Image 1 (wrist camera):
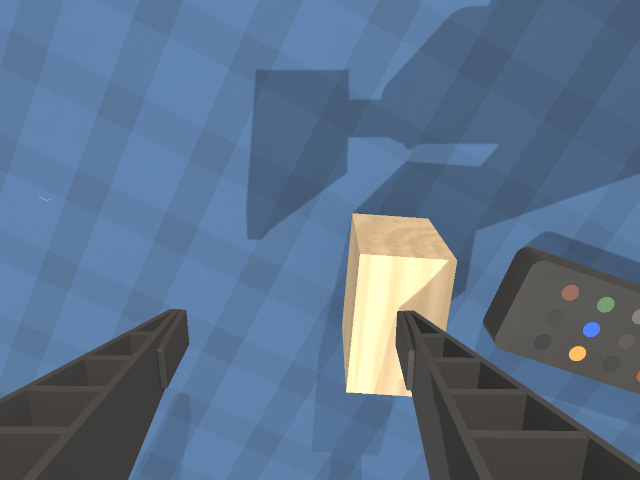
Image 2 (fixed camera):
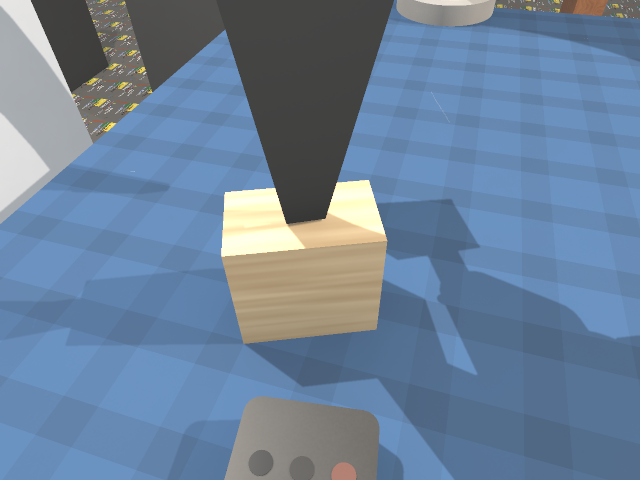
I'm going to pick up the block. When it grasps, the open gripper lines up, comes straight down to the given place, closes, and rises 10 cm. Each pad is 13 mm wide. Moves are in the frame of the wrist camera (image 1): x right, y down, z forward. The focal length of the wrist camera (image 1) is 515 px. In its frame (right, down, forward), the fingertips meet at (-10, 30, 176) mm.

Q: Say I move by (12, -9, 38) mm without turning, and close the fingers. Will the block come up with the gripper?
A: No

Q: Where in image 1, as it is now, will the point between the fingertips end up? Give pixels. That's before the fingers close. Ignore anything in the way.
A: (324, 290)

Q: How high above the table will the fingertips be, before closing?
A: 12 mm
